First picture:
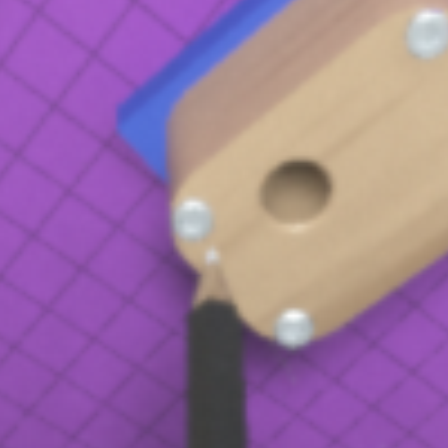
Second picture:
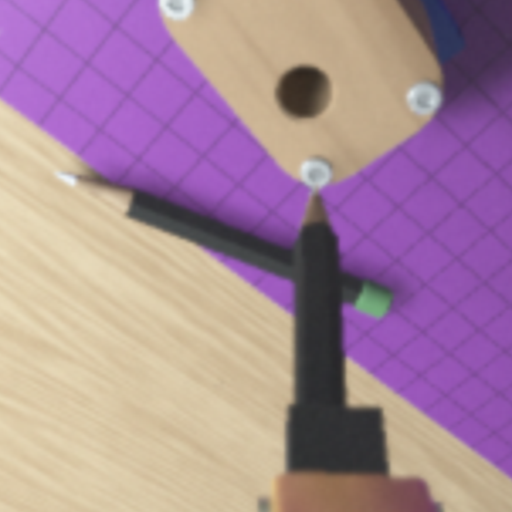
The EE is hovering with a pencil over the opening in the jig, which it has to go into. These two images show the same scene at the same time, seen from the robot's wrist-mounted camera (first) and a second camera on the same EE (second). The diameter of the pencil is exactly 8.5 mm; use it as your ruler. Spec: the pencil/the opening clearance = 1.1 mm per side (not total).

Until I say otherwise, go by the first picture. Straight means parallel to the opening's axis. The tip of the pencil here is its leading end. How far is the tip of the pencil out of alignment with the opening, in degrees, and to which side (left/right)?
2 degrees, right

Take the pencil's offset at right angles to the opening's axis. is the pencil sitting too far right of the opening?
no
